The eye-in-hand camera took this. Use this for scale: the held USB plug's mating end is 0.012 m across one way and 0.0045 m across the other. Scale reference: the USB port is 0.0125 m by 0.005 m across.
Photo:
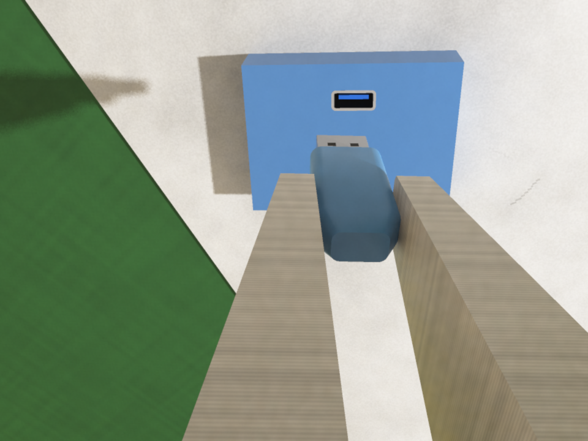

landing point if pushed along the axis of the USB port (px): (342, 85)
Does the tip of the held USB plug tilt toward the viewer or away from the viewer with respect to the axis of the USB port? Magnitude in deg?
toward, 1.5°
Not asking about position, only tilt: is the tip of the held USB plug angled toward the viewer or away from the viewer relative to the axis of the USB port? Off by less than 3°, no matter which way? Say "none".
none
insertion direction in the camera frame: [0.09, -0.49, 0.87]
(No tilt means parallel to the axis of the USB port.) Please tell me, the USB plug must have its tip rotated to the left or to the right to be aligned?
To the right.
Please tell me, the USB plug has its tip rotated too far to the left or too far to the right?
Too far to the left.
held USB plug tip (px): (340, 143)
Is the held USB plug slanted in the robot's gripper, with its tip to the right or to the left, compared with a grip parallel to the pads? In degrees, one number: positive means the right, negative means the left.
0.0
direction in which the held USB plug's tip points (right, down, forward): [-0.01, -0.51, 0.86]
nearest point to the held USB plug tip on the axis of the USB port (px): (354, 162)
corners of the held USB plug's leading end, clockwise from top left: (316, 134), (366, 135), (364, 152), (315, 151)
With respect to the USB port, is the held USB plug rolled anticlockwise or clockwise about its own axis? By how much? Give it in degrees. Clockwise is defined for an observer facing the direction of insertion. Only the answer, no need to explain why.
clockwise, 3.8°
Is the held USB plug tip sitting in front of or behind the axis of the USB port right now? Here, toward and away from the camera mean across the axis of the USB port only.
in front
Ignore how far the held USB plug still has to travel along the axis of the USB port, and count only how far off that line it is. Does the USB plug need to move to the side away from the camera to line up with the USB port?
Yes
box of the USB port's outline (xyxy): [334, 92, 373, 108]
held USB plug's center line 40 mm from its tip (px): (357, 231)
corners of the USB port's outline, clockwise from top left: (334, 93), (373, 92), (372, 107), (334, 108)
